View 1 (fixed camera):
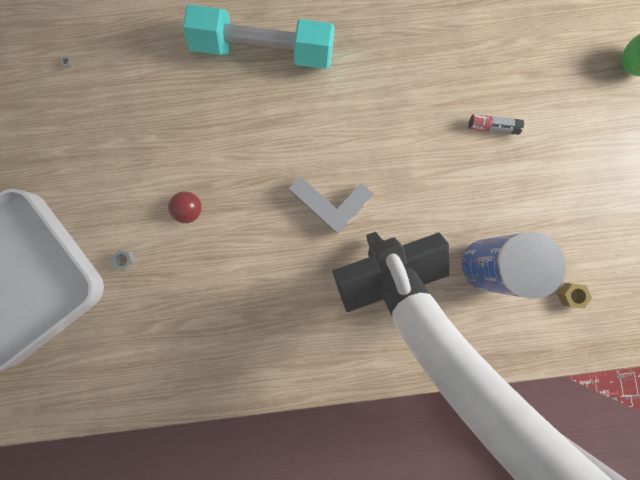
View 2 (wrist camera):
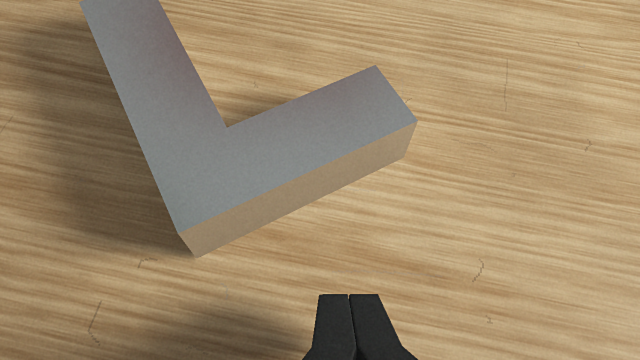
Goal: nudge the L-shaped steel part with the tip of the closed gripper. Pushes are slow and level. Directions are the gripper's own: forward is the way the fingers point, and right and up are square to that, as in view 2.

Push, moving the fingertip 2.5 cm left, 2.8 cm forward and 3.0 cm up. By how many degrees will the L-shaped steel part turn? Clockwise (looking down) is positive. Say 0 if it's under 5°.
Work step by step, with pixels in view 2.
The push goes from (347, 321) to (256, 174).
In view 2, it goes mostly up.
The center of mass is at (222, 120).
The push's line passes through the center of mass.
Pushing up, through the center of mass, slides it with almost no turn.
Answer: 0
